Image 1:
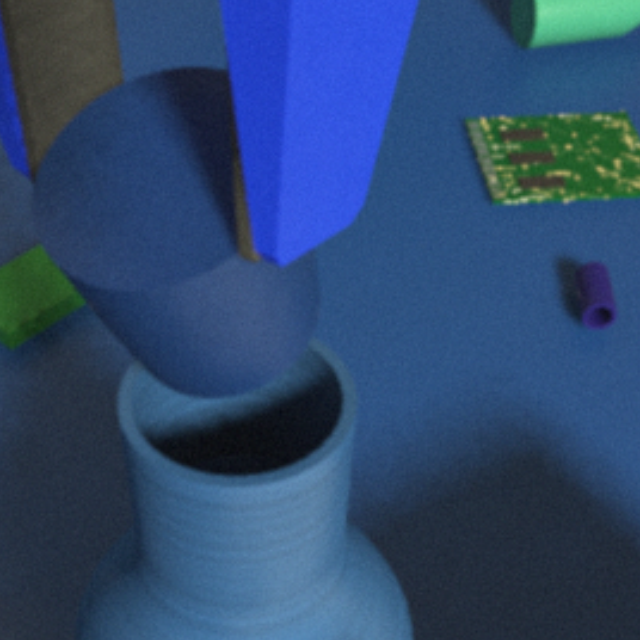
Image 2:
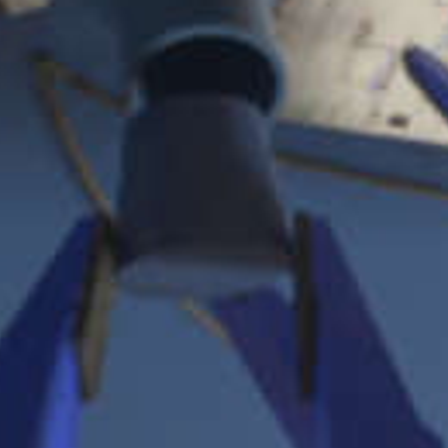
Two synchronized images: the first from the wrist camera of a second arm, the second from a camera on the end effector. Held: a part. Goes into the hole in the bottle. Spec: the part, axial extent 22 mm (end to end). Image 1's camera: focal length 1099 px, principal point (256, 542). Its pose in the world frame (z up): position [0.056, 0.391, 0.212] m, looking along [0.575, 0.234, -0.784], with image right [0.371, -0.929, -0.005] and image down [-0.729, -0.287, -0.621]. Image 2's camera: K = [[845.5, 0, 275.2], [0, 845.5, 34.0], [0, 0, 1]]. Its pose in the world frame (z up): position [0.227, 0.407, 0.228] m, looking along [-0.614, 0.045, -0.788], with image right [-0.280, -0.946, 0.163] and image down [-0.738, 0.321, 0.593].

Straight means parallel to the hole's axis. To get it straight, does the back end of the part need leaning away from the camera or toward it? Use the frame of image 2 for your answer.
Toward the camera

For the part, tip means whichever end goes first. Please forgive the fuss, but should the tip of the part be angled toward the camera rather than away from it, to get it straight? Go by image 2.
No

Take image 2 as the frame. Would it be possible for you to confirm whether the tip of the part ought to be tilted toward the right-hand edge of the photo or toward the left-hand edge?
It ought to be tilted toward the left-hand edge.

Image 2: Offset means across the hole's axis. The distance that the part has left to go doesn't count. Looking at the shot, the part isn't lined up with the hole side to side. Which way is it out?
Left

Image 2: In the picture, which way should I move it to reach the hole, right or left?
right

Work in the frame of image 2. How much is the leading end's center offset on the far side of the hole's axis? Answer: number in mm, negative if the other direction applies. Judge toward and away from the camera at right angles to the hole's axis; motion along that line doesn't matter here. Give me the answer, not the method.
-1.9

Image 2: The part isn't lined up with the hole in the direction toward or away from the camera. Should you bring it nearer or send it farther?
Farther
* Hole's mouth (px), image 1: (237, 397)
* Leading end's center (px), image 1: (225, 313)
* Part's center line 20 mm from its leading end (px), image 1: (168, 191)
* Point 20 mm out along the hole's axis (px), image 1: (233, 251)
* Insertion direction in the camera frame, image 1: [0.01, 0.62, 0.78]
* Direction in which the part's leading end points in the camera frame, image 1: [0.24, 0.38, 0.90]
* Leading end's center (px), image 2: (193, 127)
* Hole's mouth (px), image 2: (205, 93)
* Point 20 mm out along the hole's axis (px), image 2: (219, 183)
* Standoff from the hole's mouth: 9.6 mm
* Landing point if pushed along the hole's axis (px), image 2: (188, 87)
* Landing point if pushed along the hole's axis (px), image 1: (227, 378)
